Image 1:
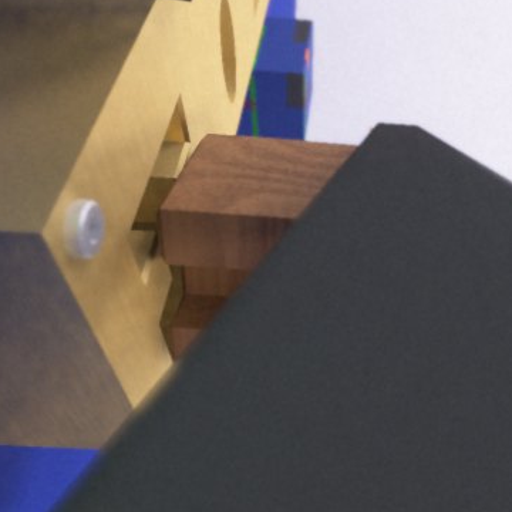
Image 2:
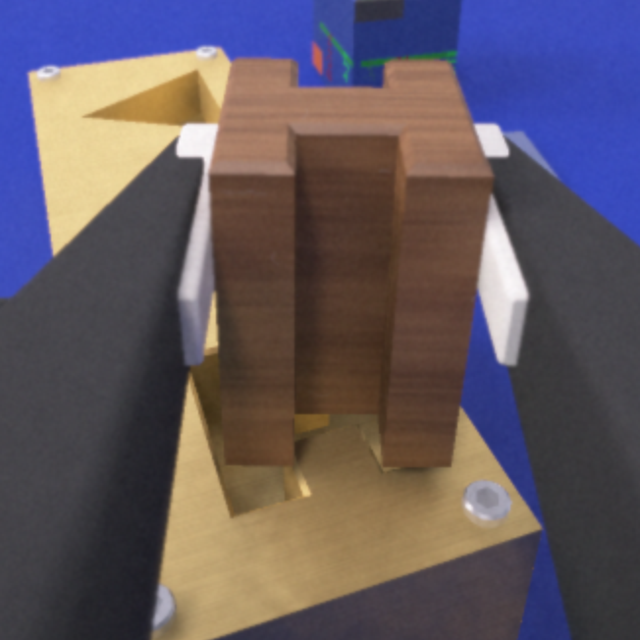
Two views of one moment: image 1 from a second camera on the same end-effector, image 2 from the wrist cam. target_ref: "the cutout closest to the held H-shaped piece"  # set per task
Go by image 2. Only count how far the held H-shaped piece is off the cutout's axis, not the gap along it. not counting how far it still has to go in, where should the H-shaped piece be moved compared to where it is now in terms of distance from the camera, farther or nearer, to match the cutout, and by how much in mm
nearer, 1 mm

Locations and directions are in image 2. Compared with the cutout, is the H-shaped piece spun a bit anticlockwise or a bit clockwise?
clockwise

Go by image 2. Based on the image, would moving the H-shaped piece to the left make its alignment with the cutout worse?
No

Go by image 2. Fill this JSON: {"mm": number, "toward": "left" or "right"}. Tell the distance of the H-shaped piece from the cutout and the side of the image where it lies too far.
{"mm": 4, "toward": "right"}
